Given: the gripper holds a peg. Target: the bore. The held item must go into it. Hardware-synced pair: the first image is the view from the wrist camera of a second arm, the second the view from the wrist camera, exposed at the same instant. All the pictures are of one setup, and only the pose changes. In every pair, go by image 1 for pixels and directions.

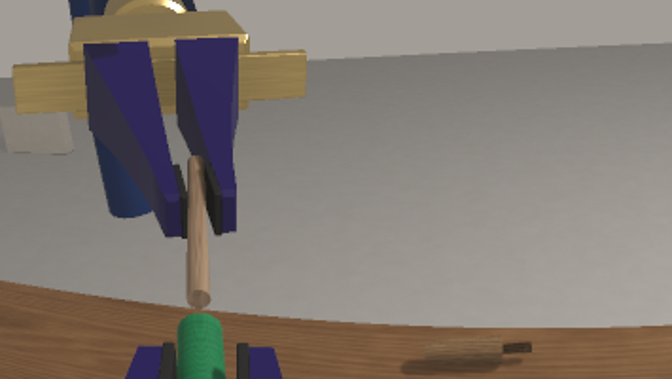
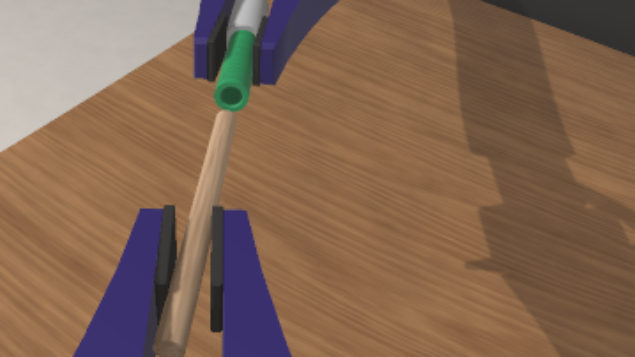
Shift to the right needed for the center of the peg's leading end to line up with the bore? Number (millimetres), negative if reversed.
0
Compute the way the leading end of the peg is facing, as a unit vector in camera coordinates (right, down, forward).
[0.06, 0.30, -0.95]

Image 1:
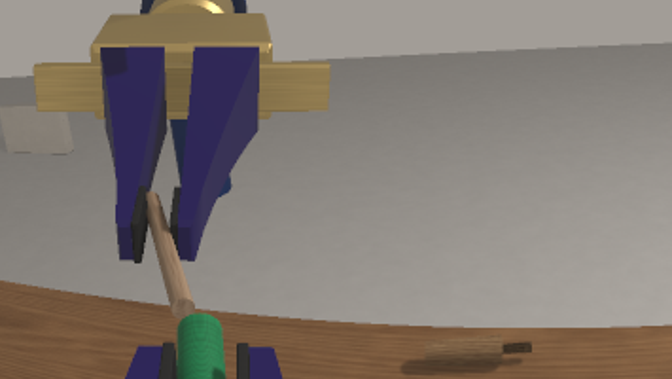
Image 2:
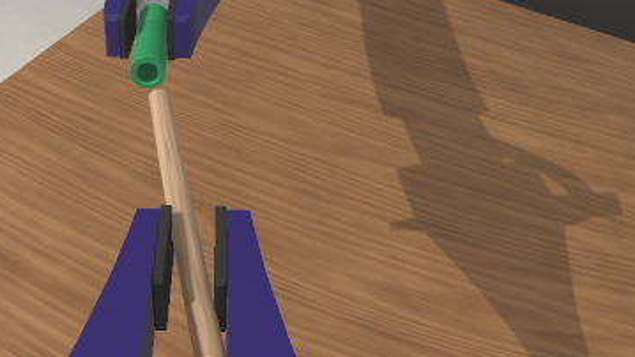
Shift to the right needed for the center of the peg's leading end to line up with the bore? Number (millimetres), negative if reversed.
3
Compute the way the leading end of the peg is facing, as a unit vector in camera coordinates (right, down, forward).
[0.21, 0.17, -0.96]

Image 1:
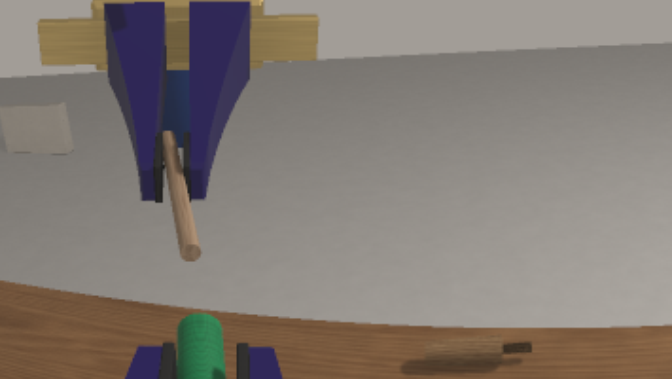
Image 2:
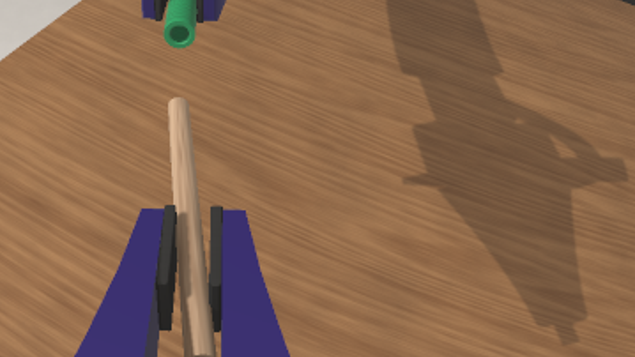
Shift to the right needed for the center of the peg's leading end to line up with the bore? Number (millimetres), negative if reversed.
1
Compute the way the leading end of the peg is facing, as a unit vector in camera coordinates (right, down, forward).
[0.16, 0.32, -0.93]
